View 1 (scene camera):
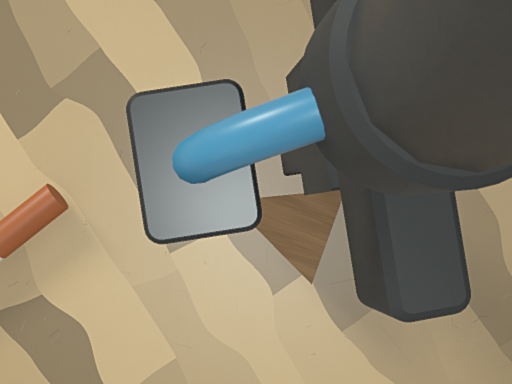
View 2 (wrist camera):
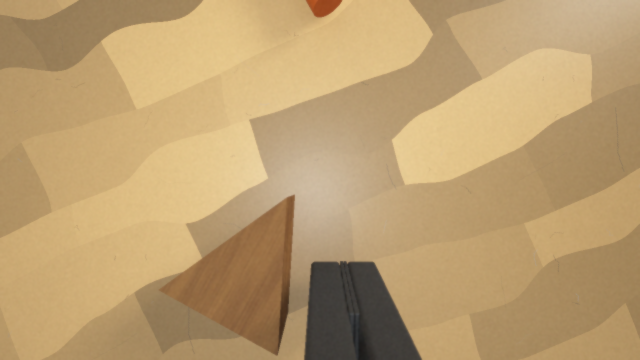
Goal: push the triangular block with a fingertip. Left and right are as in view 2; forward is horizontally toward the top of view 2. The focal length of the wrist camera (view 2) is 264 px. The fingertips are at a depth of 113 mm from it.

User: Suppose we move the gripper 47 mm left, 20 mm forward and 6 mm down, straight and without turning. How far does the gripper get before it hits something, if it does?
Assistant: About 10 mm
